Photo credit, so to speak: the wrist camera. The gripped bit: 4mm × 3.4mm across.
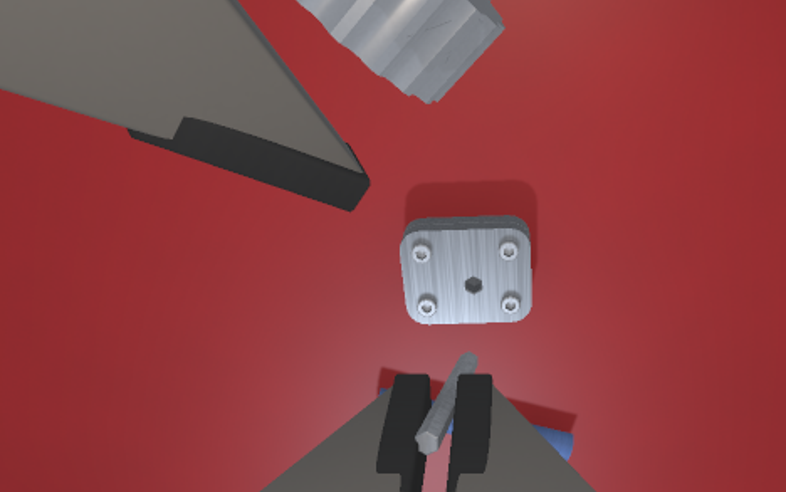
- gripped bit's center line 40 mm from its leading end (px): x=428, y=439
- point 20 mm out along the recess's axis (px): x=470, y=322
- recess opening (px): x=473, y=285
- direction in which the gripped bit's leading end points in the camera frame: [0.10, -0.34, 0.94]
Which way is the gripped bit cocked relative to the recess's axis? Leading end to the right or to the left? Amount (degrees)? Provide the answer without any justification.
right, 7°
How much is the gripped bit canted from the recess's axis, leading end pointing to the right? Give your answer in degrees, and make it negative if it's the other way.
7
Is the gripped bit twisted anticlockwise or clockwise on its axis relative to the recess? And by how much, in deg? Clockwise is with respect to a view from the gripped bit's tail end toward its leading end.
Hard to tell from this view: probably between 8° clockwise and 20° anticlockwise. I'd look again from closer, or from another side.
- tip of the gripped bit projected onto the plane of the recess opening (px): x=477, y=264
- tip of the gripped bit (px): x=469, y=360
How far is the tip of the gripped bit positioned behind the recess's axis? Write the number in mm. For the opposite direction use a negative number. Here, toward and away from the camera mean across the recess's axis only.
-6
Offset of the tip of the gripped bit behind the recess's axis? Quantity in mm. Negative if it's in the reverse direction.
-6
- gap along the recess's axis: 47 mm
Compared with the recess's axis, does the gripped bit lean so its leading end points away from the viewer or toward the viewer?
away
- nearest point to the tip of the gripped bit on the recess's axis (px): x=465, y=384
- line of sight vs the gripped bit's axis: 19°
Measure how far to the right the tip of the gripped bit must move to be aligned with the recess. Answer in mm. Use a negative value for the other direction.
0
